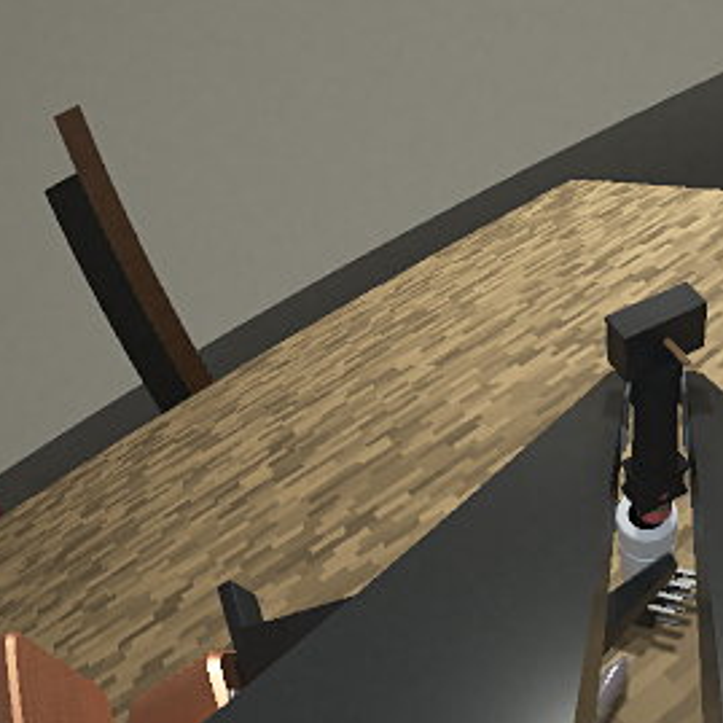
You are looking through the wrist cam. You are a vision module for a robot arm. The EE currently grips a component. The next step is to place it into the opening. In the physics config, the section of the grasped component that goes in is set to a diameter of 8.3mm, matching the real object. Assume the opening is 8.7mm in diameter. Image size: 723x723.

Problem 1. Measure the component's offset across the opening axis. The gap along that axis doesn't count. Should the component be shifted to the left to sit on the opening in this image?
Yes
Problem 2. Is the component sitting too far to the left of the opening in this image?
No
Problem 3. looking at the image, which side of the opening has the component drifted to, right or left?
right
